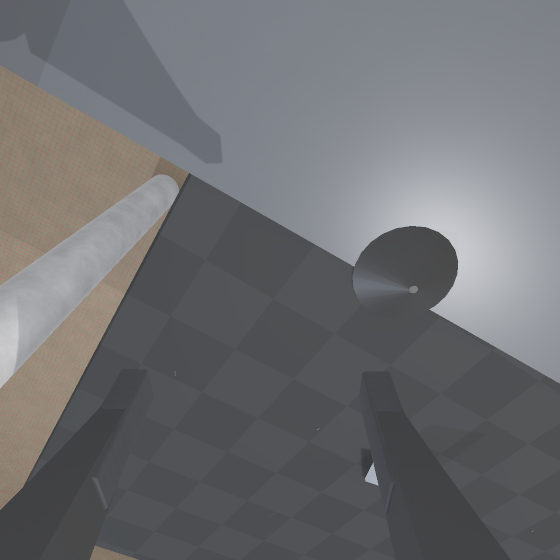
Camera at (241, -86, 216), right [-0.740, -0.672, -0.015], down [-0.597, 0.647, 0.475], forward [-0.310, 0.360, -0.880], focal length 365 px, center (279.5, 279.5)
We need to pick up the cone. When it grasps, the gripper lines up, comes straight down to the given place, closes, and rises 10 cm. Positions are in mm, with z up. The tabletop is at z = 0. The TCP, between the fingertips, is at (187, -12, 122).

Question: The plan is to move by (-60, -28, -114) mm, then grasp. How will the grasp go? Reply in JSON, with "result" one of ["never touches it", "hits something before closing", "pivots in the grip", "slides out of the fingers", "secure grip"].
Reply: {"result": "hits something before closing"}

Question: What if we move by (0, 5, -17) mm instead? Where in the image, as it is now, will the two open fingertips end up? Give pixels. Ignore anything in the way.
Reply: (158, 359) and (342, 361)

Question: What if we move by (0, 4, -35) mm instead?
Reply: (172, 330) and (339, 331)
